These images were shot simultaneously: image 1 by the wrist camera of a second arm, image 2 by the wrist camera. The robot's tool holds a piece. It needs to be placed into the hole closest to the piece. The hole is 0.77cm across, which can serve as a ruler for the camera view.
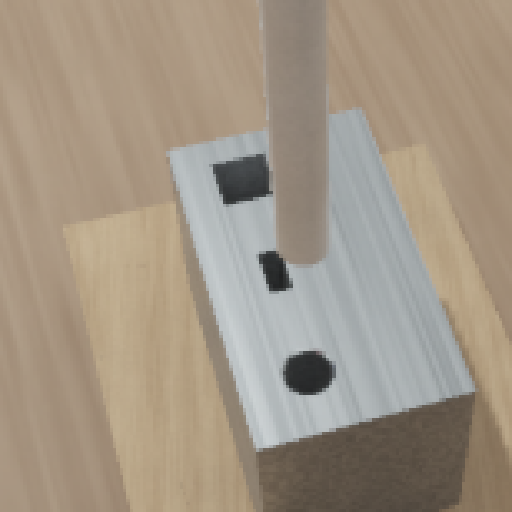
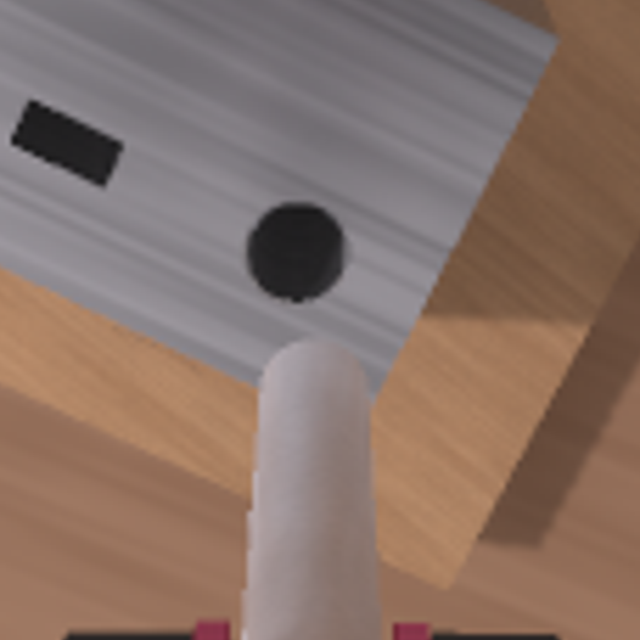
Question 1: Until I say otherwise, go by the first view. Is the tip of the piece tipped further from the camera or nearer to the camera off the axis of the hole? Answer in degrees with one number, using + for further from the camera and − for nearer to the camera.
0

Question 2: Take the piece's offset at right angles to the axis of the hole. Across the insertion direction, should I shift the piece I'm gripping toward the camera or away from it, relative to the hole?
I should shift it away from the camera.

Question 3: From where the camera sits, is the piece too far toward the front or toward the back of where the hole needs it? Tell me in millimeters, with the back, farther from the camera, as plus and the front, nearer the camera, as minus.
-1.8 mm
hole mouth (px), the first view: (308, 371)
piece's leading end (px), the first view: (303, 243)
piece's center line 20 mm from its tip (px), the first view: (299, 143)
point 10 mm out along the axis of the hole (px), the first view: (307, 336)
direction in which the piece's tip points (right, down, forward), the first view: [-0.05, 0.57, 0.82]
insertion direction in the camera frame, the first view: [-0.05, 0.57, 0.82]
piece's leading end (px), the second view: (314, 392)
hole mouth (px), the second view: (297, 254)
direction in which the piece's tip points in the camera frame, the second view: [0.02, -0.40, 0.92]
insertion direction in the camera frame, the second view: [0.02, -0.40, 0.92]
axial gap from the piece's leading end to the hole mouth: 35.0 mm
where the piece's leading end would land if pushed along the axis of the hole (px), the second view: (315, 268)
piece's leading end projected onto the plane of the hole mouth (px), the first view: (309, 381)

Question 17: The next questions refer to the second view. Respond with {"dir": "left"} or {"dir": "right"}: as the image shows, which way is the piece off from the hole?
{"dir": "right"}

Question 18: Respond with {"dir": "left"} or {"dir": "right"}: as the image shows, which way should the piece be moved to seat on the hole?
{"dir": "left"}

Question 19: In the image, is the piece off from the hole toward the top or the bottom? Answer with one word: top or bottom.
bottom

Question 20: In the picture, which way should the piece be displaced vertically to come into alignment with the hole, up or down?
Up
